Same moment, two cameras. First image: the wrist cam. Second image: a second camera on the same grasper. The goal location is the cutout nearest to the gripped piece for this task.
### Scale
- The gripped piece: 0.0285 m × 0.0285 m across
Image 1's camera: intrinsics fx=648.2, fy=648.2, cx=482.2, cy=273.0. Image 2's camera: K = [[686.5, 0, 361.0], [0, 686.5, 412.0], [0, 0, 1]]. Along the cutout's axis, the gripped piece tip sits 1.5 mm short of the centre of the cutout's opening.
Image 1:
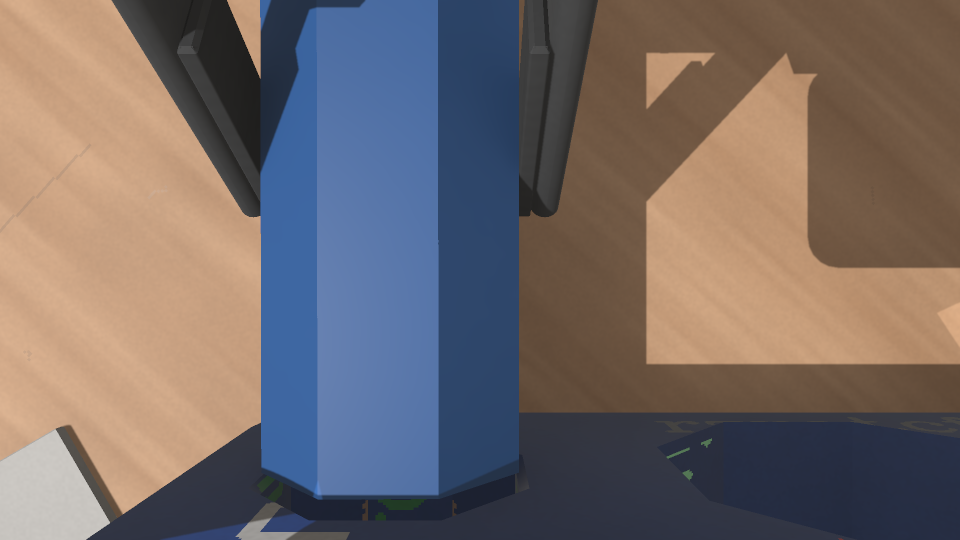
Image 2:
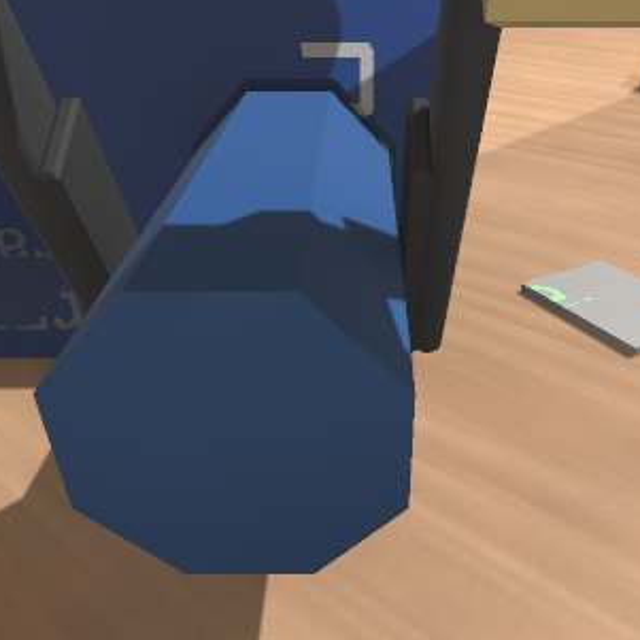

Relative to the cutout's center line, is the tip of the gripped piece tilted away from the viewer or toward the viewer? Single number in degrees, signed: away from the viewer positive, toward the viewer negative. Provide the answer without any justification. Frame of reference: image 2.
0
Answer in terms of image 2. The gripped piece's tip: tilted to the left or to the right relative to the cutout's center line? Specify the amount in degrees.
0°
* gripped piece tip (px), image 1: (397, 457)
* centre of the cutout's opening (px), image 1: (396, 470)
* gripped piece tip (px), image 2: (294, 191)
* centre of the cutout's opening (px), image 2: (296, 187)
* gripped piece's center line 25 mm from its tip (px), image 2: (279, 257)
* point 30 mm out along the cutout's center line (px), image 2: (276, 267)
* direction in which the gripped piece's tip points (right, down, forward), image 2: [0.00, -0.59, 0.81]
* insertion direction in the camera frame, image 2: [0.00, -0.59, 0.81]
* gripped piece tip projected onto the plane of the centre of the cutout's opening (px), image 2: (295, 188)
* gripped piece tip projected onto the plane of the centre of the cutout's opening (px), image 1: (397, 469)
